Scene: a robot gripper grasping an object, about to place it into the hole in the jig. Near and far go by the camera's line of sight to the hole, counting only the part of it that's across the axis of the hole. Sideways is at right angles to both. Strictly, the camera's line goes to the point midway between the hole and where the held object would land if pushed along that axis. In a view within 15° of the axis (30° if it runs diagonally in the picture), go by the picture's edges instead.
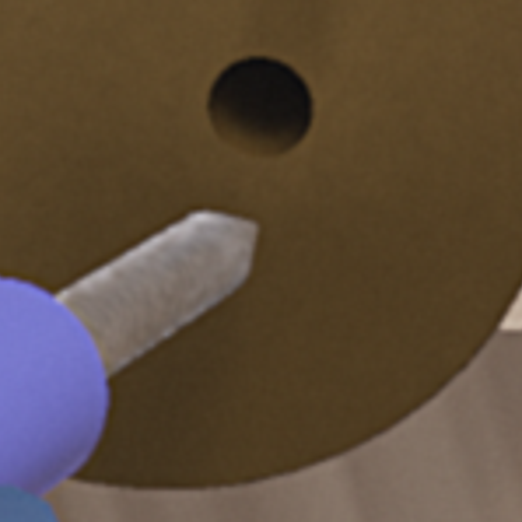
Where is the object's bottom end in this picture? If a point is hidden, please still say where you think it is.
[251, 228]
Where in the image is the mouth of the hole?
[260, 107]
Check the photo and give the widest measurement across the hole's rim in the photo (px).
107
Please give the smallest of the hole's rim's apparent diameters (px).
100
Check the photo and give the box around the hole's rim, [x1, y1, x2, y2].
[207, 56, 313, 157]
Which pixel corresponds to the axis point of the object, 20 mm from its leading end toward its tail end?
[104, 321]
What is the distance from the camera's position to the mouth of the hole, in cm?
15.9 cm
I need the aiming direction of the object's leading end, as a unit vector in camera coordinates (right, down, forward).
[0.22, -0.19, 0.96]
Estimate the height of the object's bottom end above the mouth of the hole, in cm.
0.22
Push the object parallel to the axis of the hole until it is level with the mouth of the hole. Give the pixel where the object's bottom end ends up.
[256, 213]
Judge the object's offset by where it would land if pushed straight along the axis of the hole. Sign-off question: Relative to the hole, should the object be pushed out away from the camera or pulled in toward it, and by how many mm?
In toward the camera, 5.4 mm
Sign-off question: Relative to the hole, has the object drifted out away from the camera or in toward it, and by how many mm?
Out away from the camera, 5.4 mm
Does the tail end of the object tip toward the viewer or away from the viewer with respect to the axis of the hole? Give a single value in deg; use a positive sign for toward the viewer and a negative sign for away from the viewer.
3
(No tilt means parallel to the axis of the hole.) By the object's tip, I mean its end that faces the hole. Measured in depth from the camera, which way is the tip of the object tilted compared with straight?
Away from the camera
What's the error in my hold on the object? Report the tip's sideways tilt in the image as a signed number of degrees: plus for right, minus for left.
13°
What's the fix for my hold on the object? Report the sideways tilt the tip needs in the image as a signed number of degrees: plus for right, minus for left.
-13°
